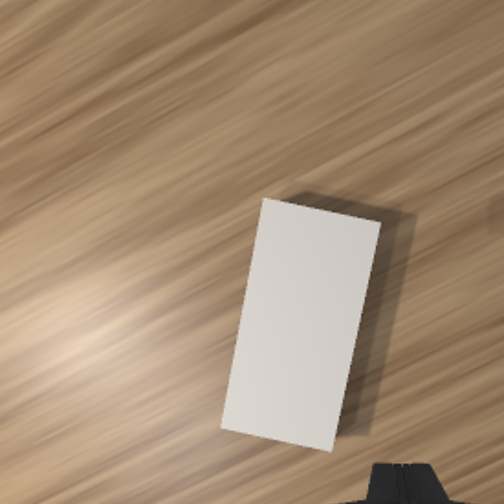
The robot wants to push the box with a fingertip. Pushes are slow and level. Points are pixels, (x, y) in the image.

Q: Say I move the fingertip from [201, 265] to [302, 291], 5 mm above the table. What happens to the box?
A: It slides, and turns clockwise by about 25° (seen from above).

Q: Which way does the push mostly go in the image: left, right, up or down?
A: right
